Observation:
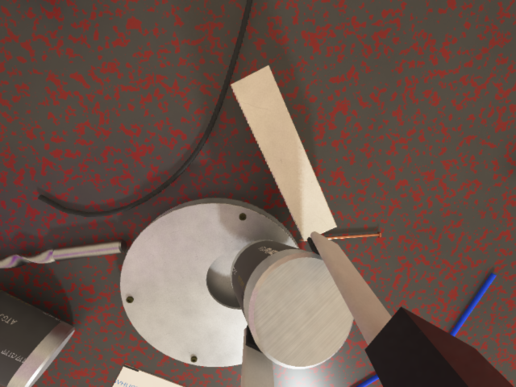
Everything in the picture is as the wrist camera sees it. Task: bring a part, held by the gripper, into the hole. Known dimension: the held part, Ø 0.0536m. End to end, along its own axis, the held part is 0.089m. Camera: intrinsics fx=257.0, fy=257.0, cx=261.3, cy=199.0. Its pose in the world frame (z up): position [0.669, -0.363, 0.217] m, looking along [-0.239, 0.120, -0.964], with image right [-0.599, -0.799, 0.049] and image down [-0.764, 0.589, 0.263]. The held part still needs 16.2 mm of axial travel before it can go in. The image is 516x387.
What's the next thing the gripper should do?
Tilt the part's tail end 10.0° left and 19.6° away from the camera, pivoting on its leading end. Shift the part 19.7 mm left and 16.9 mm away from the camera. Then guide it straight in.
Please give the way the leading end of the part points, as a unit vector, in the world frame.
[-0.16, 0.34, -0.93]
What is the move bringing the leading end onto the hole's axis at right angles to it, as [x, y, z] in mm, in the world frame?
[-1.8, 25.8, 0.0]
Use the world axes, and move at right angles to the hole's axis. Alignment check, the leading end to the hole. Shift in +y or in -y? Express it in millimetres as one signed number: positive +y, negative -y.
25.8
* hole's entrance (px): (240, 280)
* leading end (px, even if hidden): (263, 273)
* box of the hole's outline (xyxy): [206, 250, 273, 309]
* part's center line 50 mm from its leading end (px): (281, 289)
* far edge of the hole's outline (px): (240, 309)
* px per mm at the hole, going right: 1.1
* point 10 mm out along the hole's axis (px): (239, 287)
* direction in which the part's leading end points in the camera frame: [-0.22, 0.08, 0.97]
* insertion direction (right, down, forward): [-0.05, -0.26, 0.96]
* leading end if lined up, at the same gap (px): (239, 292)
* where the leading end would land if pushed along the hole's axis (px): (262, 262)
